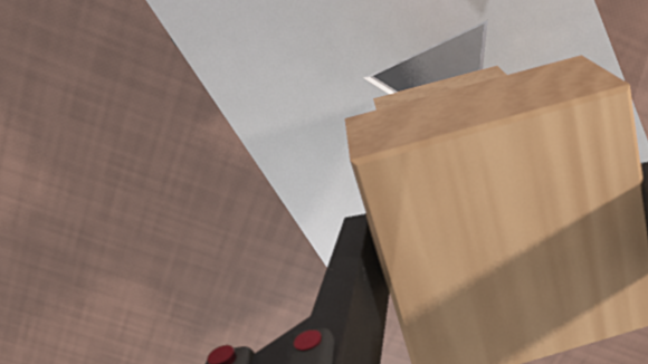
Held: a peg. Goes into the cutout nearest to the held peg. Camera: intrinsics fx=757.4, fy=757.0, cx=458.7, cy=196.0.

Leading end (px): (443, 116)
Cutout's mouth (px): (442, 83)
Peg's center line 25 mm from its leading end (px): (457, 139)
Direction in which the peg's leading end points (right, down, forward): [-0.17, -0.36, 0.92]
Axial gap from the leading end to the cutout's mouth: 28.2 mm
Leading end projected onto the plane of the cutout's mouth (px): (443, 84)
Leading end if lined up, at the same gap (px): (442, 114)

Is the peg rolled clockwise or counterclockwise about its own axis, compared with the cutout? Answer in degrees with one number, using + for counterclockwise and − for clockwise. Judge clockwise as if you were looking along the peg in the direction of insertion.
-13

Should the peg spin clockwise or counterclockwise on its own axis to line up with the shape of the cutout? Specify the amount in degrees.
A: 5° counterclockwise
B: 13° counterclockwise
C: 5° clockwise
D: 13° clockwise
B

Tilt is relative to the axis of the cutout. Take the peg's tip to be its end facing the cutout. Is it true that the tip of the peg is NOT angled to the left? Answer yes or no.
no

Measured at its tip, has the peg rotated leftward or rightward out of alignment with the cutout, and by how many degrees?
Leftward, 8°

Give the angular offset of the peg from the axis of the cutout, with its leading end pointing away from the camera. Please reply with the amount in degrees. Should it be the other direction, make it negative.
7

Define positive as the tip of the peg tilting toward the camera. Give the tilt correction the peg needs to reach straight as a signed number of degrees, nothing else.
7
